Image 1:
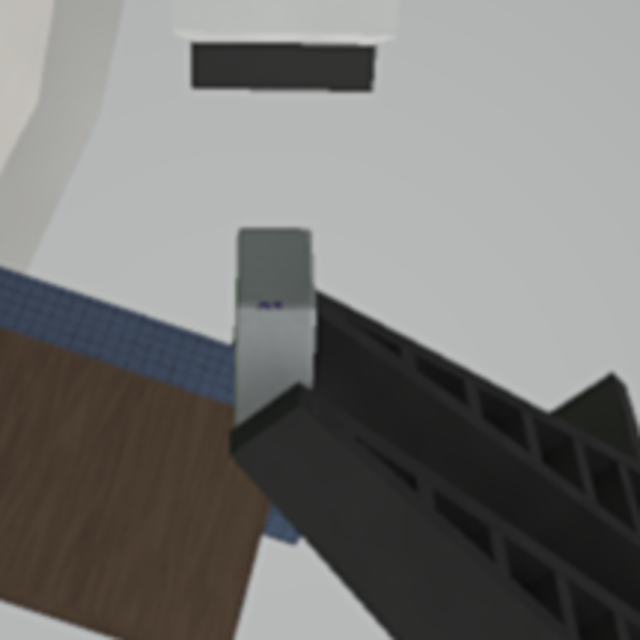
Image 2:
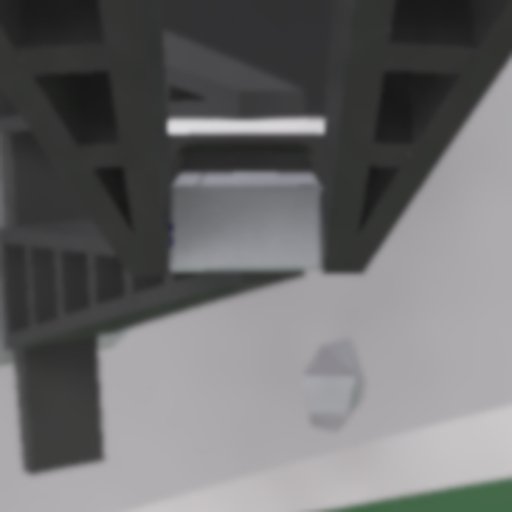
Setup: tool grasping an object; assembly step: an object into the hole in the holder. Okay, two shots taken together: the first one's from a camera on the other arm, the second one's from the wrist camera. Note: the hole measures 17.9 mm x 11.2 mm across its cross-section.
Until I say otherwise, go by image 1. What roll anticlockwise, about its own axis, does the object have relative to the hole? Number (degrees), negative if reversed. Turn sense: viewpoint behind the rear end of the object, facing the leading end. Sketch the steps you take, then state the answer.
Across its leading end, its midline runs from (240, 263) to (309, 264)
Matched to the hole, that would run from (240, 263) to (309, 264)
So it's rolled about 0°
Answer: 0
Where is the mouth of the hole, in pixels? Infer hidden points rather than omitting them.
(281, 38)
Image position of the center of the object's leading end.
(275, 263)
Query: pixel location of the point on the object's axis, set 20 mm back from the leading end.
(271, 395)
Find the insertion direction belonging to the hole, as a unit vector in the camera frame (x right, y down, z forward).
[0.02, -0.71, -0.71]
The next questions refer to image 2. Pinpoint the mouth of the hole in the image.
(246, 191)
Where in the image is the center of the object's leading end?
(246, 209)
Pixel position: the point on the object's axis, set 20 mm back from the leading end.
(246, 227)
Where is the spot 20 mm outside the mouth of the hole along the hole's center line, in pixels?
(246, 203)
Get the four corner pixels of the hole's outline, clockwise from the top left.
(181, 153), (311, 152), (310, 230), (182, 230)
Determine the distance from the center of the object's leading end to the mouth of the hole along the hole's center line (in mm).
28.0 mm
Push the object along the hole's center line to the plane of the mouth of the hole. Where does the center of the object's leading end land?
(246, 191)
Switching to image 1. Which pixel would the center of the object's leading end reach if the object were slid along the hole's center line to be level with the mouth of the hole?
(281, 38)
